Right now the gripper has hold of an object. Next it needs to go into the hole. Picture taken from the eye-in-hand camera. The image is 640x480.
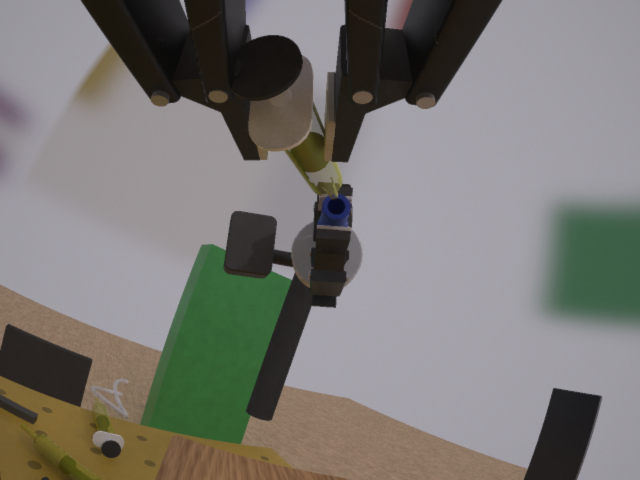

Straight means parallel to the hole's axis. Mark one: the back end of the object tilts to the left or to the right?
left

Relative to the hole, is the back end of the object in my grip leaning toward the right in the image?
No

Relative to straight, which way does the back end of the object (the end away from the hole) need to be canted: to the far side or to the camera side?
Far side

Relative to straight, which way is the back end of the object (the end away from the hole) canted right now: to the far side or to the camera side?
Camera side

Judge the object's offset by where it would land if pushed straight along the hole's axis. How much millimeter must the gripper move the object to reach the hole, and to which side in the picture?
3 mm to the right

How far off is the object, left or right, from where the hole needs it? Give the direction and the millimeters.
3 mm left
